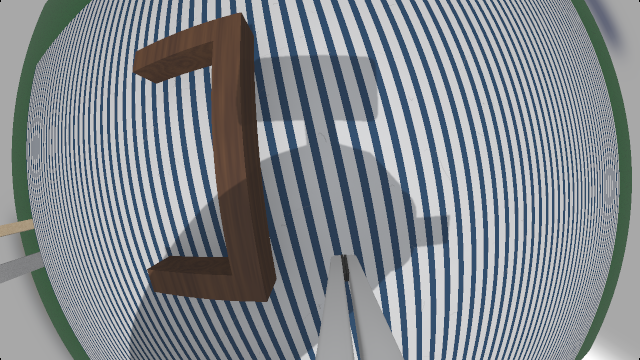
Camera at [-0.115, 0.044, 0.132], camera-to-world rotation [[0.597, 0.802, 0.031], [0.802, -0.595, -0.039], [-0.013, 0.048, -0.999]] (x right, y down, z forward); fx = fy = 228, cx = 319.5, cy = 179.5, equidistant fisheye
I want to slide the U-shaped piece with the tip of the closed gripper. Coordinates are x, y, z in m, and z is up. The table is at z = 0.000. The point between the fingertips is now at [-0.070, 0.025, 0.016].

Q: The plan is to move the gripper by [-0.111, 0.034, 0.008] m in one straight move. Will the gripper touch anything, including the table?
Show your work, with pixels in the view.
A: Path of the gripper's tip: [343, 258] to [269, 53]
Height above the table: 0.016 m to 0.024 m
Nothing is in the way.
Answer: No

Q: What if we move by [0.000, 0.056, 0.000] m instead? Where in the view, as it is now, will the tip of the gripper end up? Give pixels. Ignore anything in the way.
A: [424, 197]

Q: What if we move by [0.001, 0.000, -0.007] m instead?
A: [342, 254]
